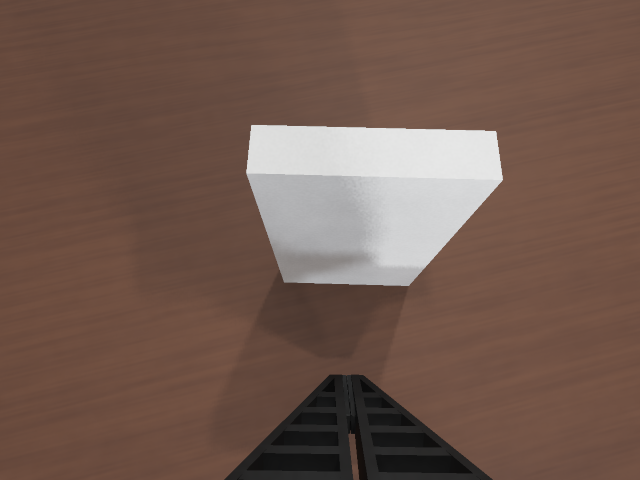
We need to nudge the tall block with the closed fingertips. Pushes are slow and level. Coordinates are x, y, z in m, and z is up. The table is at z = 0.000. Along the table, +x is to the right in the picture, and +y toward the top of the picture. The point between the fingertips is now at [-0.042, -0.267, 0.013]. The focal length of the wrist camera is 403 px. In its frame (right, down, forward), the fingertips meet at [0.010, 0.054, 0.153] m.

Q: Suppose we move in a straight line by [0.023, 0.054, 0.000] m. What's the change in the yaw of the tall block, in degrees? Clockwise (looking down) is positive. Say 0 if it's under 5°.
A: -29
